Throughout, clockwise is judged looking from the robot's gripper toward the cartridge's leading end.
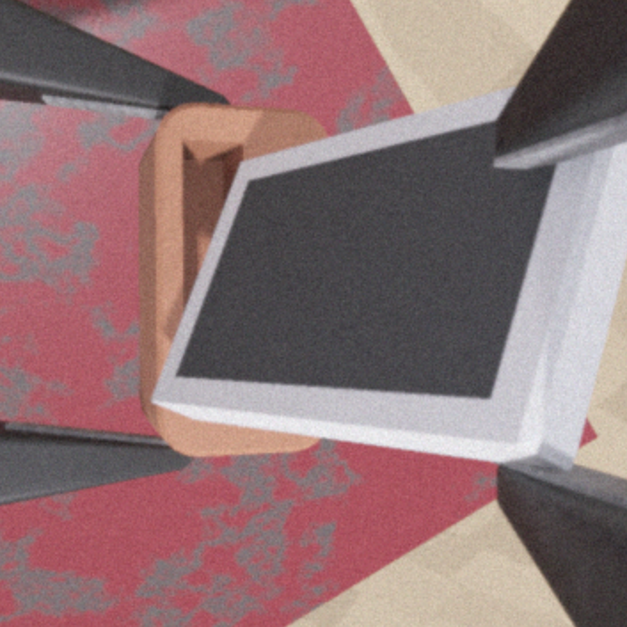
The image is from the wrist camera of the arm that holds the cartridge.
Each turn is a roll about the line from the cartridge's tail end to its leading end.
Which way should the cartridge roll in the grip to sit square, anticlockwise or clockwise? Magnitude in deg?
anticlockwise, 24 degrees
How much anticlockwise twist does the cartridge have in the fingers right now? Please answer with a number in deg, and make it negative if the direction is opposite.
-24
